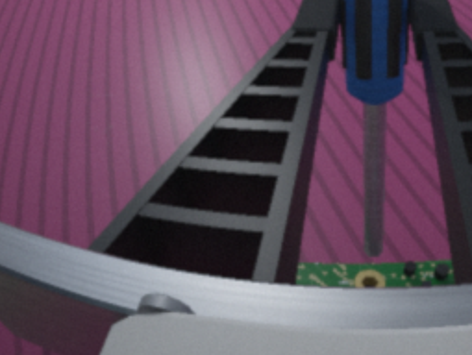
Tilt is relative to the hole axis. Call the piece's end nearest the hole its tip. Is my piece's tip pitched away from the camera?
No.
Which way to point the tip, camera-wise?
Away from the camera.
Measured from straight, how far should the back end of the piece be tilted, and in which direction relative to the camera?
4°, toward the camera
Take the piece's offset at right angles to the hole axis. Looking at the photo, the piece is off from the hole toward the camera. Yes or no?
Yes
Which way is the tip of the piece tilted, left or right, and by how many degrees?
Right, 5 degrees
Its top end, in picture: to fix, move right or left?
right
